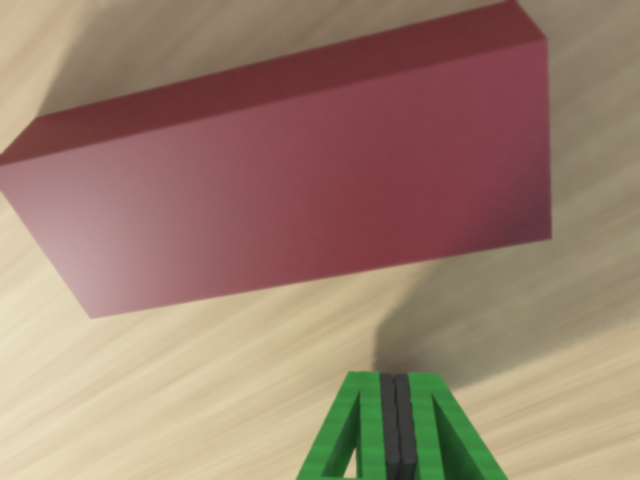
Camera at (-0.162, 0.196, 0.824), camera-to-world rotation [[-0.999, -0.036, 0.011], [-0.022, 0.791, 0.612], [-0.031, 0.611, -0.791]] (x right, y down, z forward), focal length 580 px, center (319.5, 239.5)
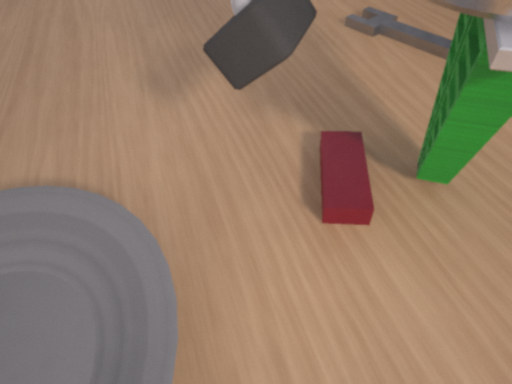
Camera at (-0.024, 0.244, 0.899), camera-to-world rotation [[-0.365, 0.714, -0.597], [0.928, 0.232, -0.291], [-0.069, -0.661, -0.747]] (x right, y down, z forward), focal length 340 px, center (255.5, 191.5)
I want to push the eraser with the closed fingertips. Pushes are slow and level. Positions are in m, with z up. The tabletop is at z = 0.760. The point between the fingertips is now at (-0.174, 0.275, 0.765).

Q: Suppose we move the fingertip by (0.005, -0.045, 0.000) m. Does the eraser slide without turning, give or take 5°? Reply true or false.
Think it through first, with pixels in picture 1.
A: The push goes from (389, 402) to (387, 162).
In picture 1, it goes mostly up.
The center of mass is at (281, 175). Projected to the push's height, it's at (282, 168).
The push's line passes right of the center of mass.
Pushing up, right of the center of mass, turns it counterclockwise.
Answer: false

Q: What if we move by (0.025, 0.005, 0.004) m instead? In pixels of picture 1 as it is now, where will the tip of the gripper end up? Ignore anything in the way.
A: (235, 437)
